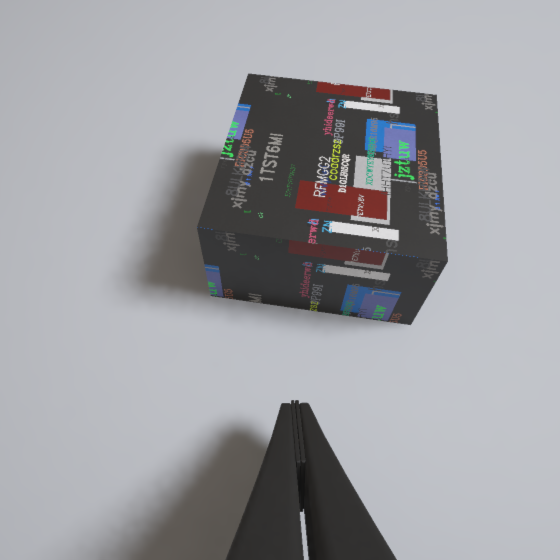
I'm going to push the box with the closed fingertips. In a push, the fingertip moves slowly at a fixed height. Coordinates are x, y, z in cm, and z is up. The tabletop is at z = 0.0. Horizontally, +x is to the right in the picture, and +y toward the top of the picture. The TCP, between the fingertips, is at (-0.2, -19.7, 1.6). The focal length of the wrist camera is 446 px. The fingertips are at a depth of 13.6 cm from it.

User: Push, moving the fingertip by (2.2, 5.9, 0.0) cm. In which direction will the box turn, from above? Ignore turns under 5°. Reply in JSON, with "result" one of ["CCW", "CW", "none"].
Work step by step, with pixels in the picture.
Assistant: The push goes from (294, 422) to (350, 265).
In the picture, it goes mostly up.
The center of mass is at (325, 193). Projected to the push's height, it's at (324, 202).
The push's line passes right of the center of mass.
Pushing up, right of the center of mass, turns it counterclockwise.
Answer: {"result": "CCW"}

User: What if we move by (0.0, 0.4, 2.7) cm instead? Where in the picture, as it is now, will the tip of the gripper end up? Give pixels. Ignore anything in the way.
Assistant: (300, 376)

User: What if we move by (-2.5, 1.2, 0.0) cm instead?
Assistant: (214, 384)

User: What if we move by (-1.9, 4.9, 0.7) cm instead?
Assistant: (239, 276)
